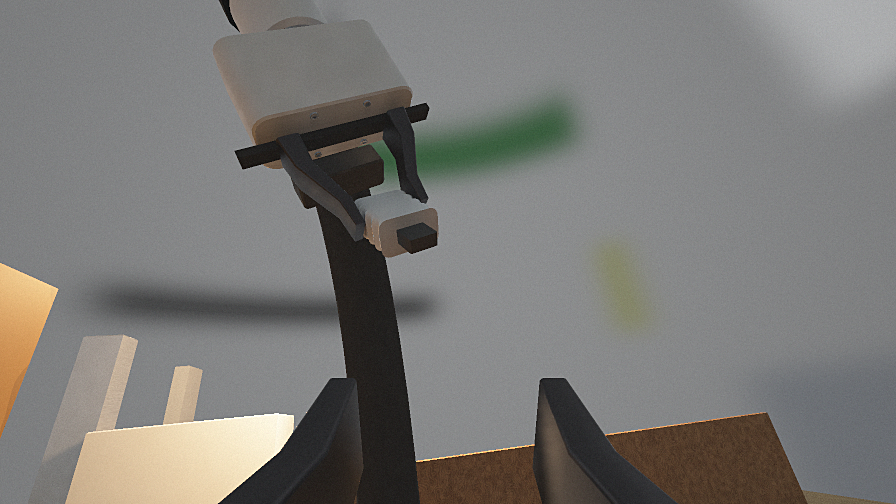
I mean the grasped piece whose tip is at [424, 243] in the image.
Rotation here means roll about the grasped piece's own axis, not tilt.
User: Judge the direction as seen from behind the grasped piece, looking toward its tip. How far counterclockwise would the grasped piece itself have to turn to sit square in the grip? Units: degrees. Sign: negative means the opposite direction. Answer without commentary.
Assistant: -6
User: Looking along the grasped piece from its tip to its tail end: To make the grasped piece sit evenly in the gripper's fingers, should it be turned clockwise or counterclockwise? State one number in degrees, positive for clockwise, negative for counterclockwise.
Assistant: -6
